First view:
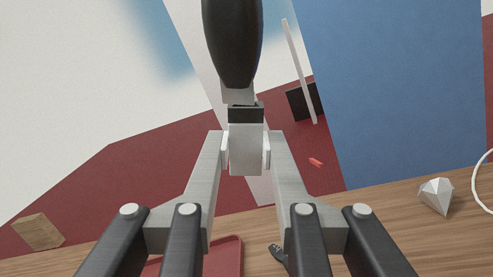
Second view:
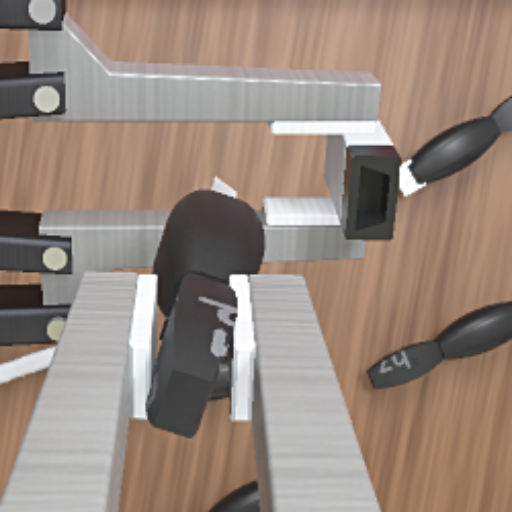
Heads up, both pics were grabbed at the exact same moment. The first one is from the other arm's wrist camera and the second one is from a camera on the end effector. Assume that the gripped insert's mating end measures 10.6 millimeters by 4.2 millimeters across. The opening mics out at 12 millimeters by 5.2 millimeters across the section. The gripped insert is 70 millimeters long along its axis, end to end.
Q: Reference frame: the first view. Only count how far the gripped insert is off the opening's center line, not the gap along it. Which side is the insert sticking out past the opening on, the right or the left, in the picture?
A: left
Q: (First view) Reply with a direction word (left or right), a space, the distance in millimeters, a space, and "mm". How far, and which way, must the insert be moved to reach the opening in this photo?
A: right 1.9 mm
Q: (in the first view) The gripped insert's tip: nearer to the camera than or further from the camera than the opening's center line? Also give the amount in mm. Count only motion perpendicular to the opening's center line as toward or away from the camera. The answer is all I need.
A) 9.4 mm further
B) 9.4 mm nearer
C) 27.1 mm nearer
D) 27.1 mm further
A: C
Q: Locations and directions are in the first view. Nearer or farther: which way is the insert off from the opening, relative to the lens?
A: Nearer
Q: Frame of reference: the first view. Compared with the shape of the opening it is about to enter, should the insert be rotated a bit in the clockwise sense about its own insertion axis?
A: No
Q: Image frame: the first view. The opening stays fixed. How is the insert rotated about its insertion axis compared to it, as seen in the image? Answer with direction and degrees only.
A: clockwise 16.4 degrees
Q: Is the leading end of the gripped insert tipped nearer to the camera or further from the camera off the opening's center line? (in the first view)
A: further
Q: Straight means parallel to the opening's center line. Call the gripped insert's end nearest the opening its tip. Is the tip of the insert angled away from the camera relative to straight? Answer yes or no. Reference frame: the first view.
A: yes
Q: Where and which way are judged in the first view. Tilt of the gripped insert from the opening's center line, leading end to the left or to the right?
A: right
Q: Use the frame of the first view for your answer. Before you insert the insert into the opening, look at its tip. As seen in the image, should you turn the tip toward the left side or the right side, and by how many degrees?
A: The left side, 4.0 degrees
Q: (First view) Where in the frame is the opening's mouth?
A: x=245, y=104
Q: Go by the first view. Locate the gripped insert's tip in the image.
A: x=240, y=102
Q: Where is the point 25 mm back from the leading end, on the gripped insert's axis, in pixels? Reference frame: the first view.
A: x=233, y=16
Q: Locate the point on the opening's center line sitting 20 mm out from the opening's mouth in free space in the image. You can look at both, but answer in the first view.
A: x=245, y=56
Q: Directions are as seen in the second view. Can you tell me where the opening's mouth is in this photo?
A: x=372, y=199
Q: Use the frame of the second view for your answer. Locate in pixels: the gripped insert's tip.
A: x=217, y=209
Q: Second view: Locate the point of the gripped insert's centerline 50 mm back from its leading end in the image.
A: x=196, y=327
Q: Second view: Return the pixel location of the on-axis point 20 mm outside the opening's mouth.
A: x=392, y=241
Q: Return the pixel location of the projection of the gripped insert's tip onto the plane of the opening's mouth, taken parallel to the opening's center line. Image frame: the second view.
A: x=216, y=187
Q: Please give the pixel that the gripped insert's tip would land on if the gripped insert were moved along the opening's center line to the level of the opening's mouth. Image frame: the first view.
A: x=240, y=133
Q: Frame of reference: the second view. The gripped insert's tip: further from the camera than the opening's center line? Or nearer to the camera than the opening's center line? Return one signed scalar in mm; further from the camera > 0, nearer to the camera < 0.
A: -9.5
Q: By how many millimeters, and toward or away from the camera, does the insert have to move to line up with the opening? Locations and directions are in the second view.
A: 9.5 mm away from the camera.
